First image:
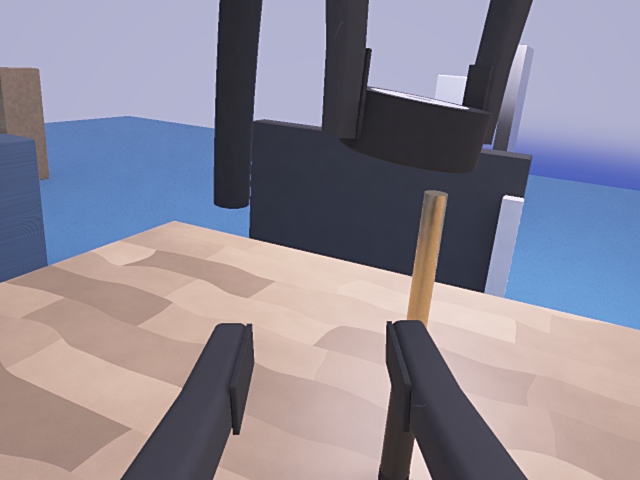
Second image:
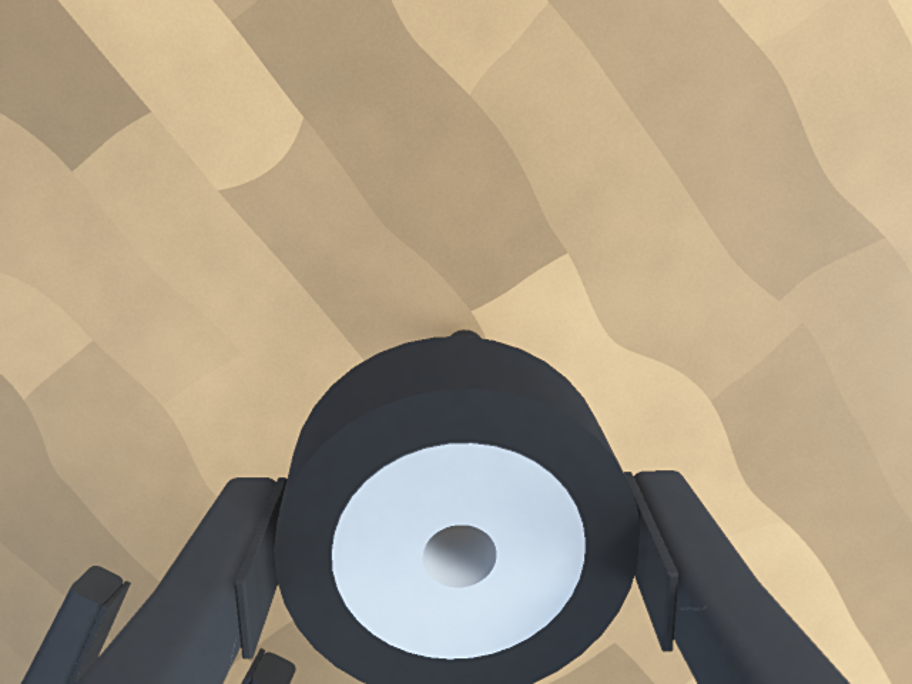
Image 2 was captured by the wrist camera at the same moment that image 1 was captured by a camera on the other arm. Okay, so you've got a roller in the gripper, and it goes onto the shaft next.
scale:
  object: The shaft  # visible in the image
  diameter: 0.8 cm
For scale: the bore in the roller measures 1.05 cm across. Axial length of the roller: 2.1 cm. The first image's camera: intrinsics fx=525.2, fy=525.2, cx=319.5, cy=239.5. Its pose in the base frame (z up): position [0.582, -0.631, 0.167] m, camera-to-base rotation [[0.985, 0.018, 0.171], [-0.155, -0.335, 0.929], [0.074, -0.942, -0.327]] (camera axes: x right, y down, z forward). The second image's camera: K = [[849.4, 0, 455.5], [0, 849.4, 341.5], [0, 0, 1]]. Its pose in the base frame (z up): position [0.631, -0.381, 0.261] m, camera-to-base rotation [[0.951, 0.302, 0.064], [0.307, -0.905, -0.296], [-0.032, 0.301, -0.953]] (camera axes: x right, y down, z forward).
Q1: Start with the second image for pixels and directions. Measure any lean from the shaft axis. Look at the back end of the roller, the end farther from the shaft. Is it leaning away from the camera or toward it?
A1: Away
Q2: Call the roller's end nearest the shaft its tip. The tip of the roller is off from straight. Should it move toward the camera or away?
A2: away
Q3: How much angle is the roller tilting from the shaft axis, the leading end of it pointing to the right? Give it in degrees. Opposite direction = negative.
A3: -6
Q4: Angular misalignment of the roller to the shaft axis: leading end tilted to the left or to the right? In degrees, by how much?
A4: 6° left
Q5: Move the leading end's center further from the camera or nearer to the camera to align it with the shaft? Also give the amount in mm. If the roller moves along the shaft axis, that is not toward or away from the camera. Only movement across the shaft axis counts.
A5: 21 mm further
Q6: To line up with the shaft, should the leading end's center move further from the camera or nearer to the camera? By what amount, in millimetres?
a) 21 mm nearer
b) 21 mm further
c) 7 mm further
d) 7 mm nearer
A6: b
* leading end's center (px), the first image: (405, 154)
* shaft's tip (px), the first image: (436, 193)
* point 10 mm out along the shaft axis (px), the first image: (440, 164)
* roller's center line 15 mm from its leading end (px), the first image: (415, 114)
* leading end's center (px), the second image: (450, 482)
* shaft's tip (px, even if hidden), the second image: (450, 561)
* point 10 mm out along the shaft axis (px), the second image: (447, 593)
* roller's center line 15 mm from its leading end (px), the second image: (457, 534)
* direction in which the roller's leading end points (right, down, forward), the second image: [-0.07, -0.35, 0.93]
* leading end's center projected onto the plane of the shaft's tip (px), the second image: (452, 457)
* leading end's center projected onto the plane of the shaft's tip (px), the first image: (402, 179)
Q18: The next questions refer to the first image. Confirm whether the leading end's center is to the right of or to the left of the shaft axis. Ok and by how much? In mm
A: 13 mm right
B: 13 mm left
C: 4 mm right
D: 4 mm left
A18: B
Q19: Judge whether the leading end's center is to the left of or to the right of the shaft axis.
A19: left
